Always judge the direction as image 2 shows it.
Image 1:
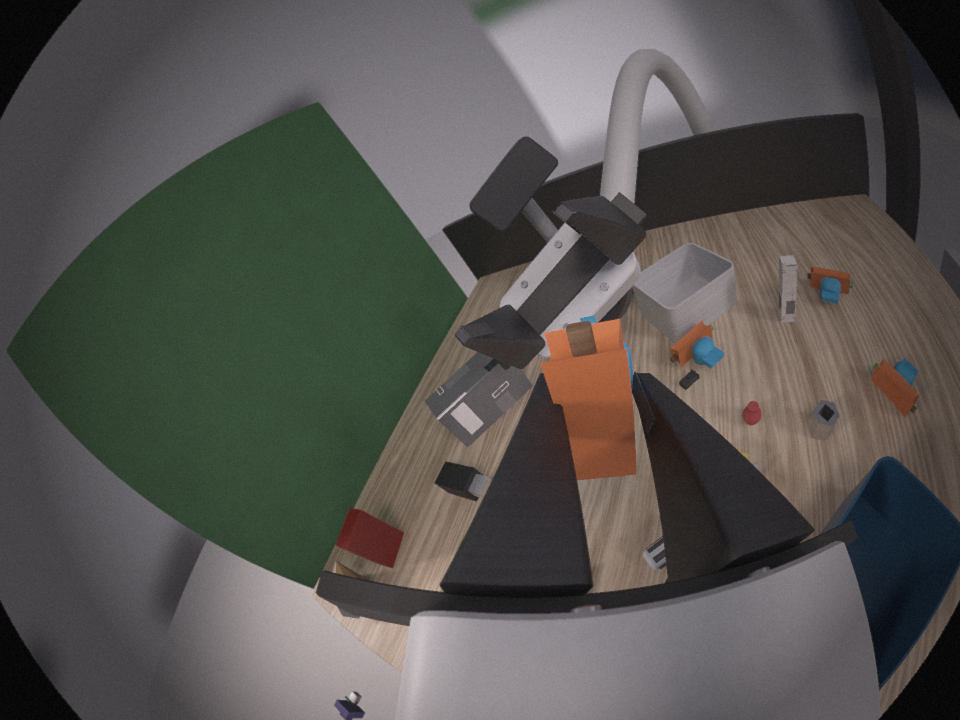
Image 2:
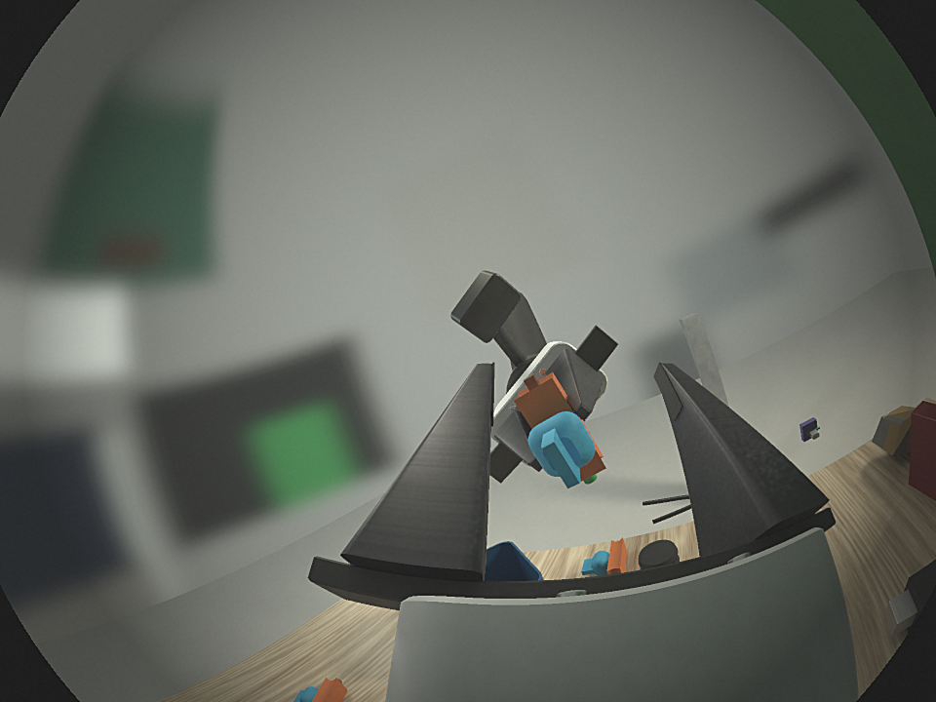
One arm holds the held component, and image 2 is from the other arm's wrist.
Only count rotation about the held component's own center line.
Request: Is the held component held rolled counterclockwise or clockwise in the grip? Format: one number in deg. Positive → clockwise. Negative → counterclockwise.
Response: 18.6
